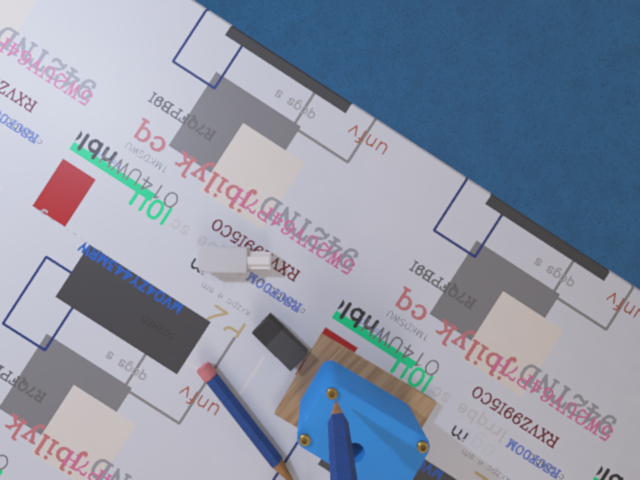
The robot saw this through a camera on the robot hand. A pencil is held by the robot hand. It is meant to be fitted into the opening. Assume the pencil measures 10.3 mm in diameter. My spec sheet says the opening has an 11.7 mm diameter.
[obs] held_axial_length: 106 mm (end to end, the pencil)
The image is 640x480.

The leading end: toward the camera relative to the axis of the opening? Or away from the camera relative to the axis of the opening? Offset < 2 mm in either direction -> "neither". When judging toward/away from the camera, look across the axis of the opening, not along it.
toward
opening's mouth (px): (354, 452)
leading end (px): (336, 401)
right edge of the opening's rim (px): (364, 451)
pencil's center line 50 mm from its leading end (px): (341, 457)
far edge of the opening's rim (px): (356, 462)
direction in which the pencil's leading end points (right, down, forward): [0.00, 0.00, 1.00]
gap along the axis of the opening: 7.8 mm
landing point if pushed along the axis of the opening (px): (335, 395)
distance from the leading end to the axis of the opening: 35.0 mm
